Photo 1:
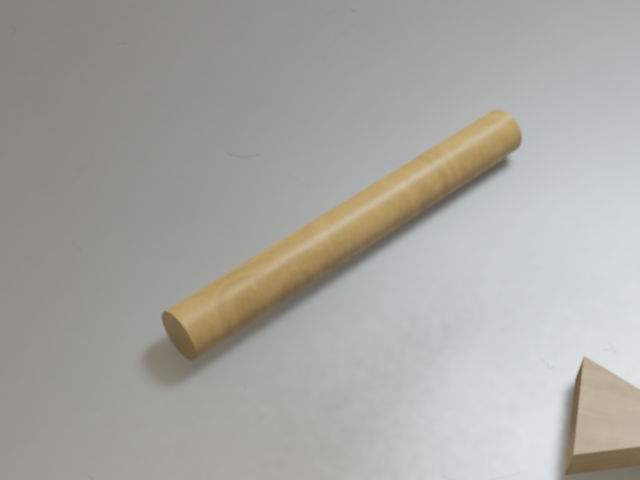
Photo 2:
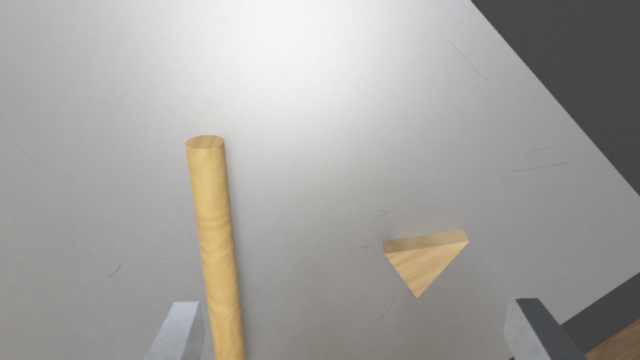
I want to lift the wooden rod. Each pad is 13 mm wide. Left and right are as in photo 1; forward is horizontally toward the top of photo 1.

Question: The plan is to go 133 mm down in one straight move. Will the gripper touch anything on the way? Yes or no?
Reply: No
